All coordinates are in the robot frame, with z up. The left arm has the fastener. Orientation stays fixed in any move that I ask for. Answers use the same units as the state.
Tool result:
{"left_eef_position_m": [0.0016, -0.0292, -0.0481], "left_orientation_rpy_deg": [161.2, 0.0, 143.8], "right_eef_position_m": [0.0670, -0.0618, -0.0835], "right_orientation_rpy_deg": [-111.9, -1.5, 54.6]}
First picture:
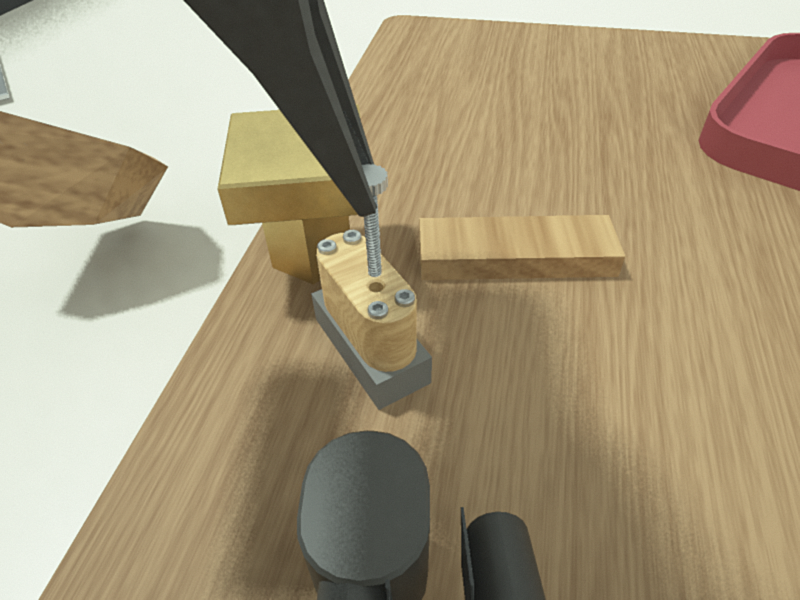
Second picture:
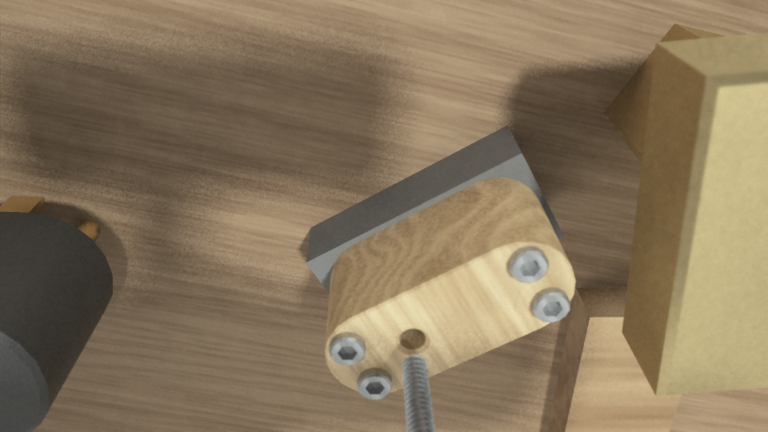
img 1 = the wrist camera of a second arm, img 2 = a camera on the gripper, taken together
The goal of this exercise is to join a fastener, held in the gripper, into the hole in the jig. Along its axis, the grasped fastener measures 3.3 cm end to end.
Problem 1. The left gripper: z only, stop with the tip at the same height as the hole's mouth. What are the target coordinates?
[0.0016, -0.0292, -0.0531]
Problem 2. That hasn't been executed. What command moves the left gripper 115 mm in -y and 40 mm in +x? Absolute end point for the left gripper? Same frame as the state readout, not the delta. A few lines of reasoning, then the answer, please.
Now at [0.0016, -0.0292, -0.0481]
Move by [0.0400, -0.1150, 0.0000]
x: 0.0016 + 0.0400 = 0.0416
y: -0.0292 - 0.1150 = -0.1442
z: -0.0481 + 0.0000 = -0.0481
=> [0.0416, -0.1442, -0.0481]
